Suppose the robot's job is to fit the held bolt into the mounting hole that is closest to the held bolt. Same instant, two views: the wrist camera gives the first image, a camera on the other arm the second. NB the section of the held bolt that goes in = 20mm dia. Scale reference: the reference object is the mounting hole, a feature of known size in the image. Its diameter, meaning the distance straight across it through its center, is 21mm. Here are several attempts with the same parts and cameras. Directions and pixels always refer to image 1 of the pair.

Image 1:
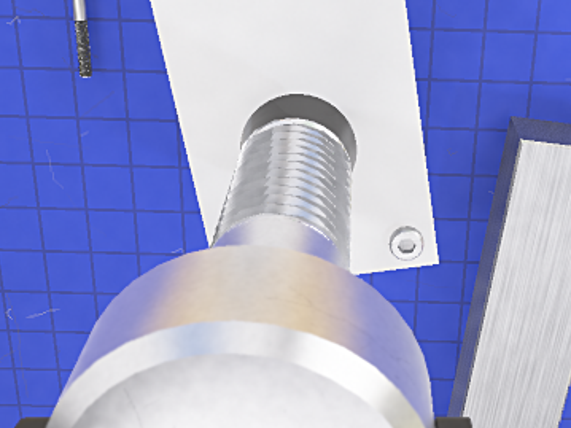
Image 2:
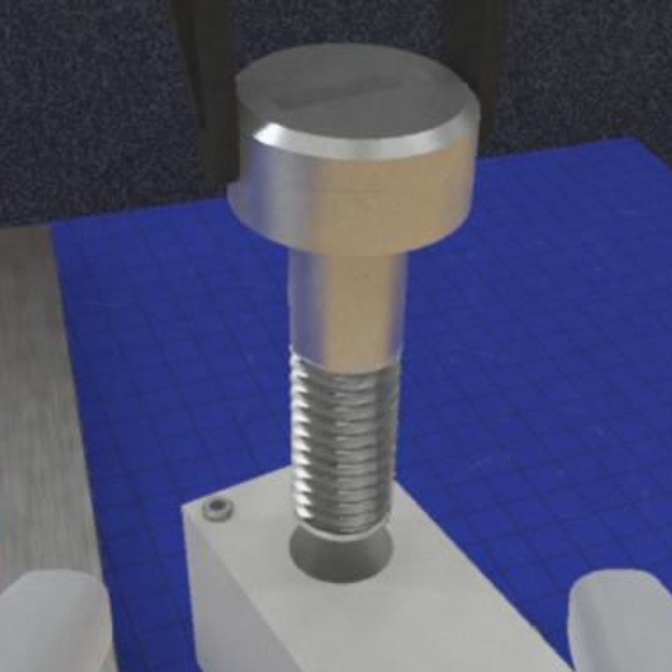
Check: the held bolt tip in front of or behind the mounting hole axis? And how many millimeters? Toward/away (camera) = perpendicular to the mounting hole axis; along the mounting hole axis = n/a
0 mm

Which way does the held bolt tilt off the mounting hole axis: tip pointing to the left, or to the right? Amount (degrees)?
0 degrees

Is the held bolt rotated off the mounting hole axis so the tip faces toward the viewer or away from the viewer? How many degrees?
0 degrees

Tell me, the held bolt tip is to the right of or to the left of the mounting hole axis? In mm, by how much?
0 mm

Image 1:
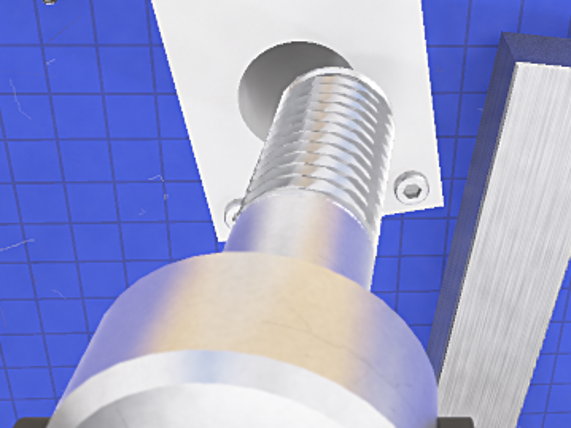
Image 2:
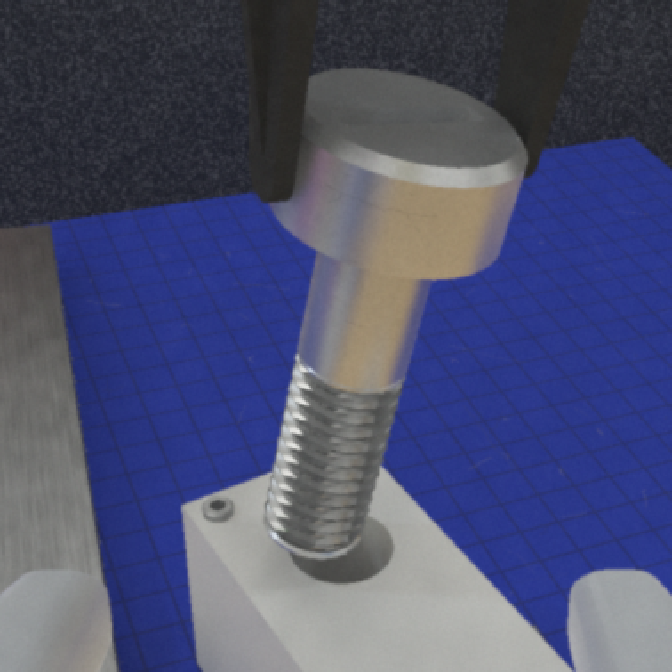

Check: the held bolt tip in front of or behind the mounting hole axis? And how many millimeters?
Behind, 1 mm

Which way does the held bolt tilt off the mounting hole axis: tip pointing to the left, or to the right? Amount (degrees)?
Right, 10 degrees

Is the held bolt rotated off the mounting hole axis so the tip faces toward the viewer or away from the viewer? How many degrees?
Away, 2 degrees

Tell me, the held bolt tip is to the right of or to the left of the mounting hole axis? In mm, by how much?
Right, 6 mm
